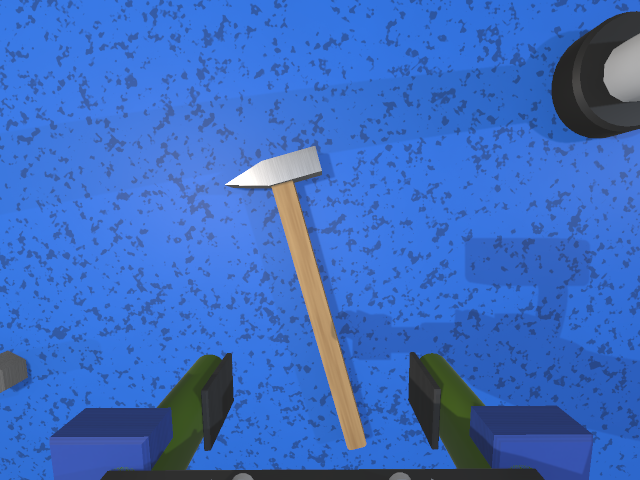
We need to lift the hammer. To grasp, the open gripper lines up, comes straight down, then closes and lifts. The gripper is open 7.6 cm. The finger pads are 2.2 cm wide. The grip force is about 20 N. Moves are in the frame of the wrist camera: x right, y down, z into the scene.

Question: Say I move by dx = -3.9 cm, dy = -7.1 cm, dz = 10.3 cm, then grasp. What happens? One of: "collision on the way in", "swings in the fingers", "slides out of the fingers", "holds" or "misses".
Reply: holds

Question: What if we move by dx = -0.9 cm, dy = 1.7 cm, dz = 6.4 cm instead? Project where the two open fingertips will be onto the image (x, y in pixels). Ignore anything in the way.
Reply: [253, 348] and [360, 347]

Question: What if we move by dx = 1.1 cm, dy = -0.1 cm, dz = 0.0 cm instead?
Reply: [257, 375] and [433, 374]
